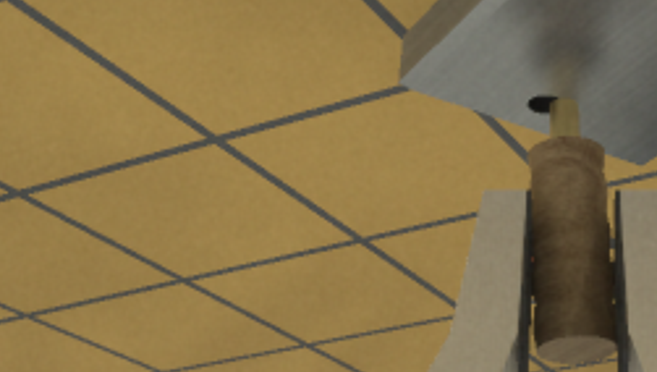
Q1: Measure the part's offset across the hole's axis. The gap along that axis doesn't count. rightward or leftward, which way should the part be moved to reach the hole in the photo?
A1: leftward
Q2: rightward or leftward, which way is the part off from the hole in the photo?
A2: rightward
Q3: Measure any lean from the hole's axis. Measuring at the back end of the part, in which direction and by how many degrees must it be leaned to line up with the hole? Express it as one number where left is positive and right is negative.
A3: +2°
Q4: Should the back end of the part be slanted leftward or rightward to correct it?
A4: It should be slanted leftward.
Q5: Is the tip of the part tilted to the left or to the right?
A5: The tip is tilted to the left.
